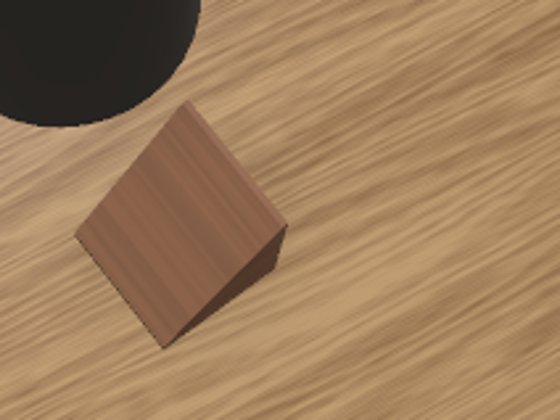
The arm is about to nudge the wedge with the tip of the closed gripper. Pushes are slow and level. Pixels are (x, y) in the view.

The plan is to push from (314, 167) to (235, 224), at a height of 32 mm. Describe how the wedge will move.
It slides, and turns clockwise by about 30° (seen from above).
